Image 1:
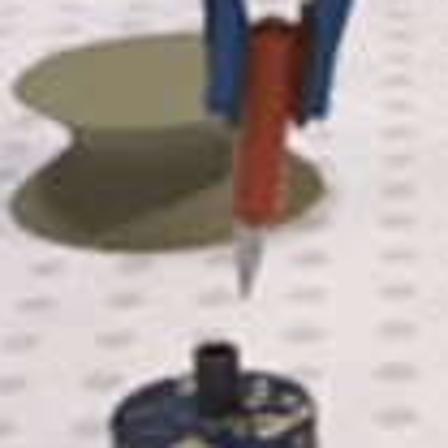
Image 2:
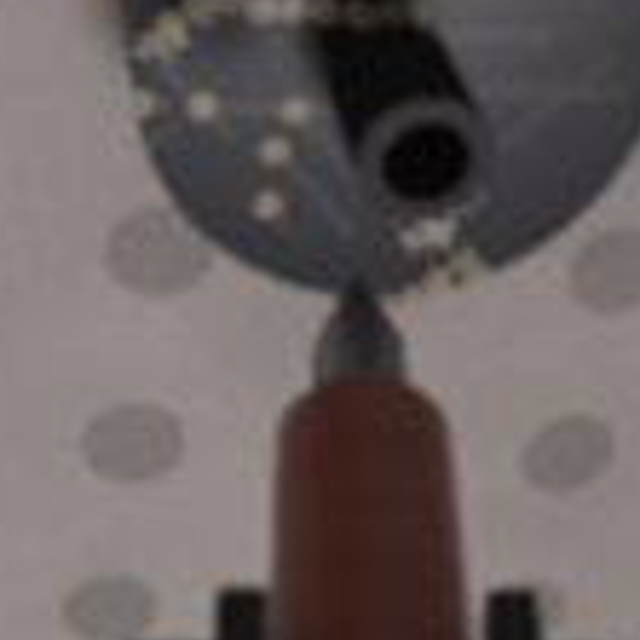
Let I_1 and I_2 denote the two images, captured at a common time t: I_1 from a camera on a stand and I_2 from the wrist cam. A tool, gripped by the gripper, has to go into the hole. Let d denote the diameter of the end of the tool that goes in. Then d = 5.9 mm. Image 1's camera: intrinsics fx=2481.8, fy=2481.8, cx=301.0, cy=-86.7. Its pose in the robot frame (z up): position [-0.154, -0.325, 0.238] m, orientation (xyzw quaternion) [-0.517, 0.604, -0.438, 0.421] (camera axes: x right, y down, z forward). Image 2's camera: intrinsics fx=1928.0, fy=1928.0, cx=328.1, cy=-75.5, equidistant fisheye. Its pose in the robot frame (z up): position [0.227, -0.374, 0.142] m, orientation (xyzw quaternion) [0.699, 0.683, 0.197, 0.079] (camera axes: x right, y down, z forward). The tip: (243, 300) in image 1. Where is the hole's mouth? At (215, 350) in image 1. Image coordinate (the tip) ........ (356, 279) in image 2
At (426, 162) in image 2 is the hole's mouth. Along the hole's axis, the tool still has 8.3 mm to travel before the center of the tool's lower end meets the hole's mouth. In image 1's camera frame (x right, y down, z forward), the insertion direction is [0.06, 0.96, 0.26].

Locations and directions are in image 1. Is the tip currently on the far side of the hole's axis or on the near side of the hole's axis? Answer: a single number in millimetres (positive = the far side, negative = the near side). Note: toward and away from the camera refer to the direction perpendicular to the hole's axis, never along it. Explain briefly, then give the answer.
Image 1: tip at (243, 300), hole at (215, 350)
Image 2: tip at (356, 279), hole at (426, 162)
Let g be the gap along the axis, d the offset away from image 1's camera, and s the offset to the right in image 1
s ≈ 6.2 mm
In image 1 it looks 9.2 mm out along the axis: 0.91 g + 0.42 d = 9.2
In image 2 it looks 5.3 mm out along the axis: 0.53 g + 0.77 d - 0.36 s = 5.3
Solving: g = 8.2 mm, d = 4.1 mm
So: 4.1
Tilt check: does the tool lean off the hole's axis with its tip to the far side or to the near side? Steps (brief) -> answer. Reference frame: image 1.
If it were straight, the tool would be seen about 66° from end-on
It's seen about 65° from end-on
Its tail end leans 66 - 65 = 1° to the near side, so its tip points to the far side
So: far side
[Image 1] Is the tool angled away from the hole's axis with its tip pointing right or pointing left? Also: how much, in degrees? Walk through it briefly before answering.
Tip at (243, 300)
50 mm back along its center line: (270, 62)
If it were straight, that would be at (227, 59)
The difference has a component of 42.7 px right
At about 5.23 px/mm, that's 42.7 / 5.23 = 8.2 mm
Its tail end leans asin(8.2 / 50) = 9° that way, so its tip points left
So: 9 deg left
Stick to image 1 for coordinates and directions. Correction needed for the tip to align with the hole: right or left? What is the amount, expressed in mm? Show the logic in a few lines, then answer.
Tip at (243, 300), hole at (215, 350)
Gap along the axis ≈ 8.3 mm
Pushed straight in, it lands at (246, 339)
Its miss has a component of 31.4 px right
Scale that way ≈ 5.09 px/mm
Offset = 31.4 / 5.09 = 6.2 mm
So: 6.2 mm left
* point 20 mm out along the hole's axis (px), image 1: (208, 255)
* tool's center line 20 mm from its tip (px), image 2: (363, 457)
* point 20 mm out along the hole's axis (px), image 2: (496, 322)
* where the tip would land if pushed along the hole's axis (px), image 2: (335, 215)
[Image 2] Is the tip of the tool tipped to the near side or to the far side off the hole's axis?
far side
